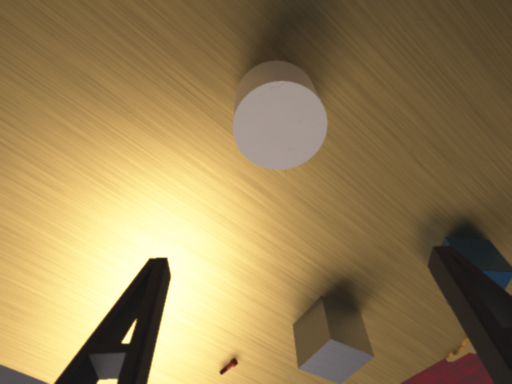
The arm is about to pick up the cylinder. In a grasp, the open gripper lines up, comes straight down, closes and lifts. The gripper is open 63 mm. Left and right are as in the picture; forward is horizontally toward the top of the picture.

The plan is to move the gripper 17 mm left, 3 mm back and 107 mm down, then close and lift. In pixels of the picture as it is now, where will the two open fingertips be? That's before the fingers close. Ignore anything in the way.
(172, 115) and (303, 110)

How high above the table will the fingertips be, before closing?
22 mm

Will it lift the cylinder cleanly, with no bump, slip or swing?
No.

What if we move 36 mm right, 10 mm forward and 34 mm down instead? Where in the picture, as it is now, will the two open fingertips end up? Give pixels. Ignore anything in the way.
(302, 162) and (510, 154)

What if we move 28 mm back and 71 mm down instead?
(204, 199) and (349, 194)
